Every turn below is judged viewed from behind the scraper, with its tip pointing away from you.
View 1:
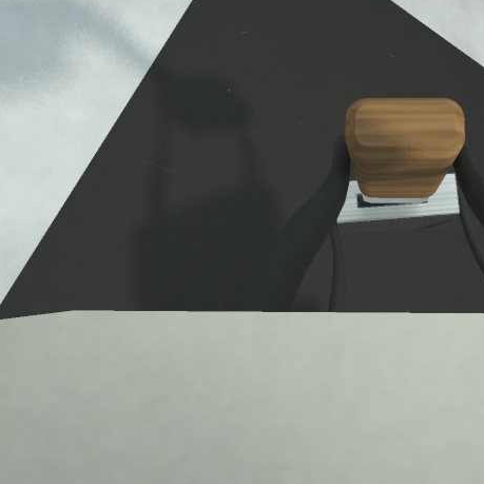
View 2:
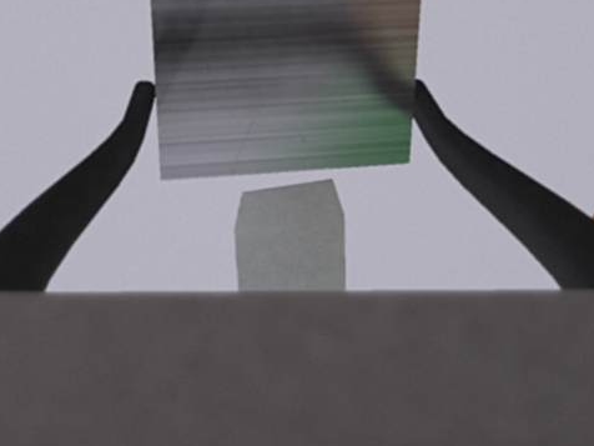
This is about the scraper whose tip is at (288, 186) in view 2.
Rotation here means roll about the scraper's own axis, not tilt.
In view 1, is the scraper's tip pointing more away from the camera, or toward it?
Away
